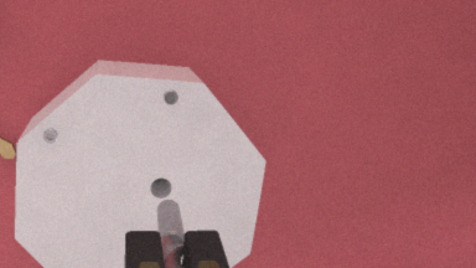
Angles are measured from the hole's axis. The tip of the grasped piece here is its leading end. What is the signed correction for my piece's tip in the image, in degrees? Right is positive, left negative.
-2°

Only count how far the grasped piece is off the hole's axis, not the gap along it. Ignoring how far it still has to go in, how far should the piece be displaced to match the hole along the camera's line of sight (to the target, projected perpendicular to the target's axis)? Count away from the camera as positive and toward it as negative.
+0.6 mm

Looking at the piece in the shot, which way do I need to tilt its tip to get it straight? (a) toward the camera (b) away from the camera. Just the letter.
a

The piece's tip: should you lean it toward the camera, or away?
toward

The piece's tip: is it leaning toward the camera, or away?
away
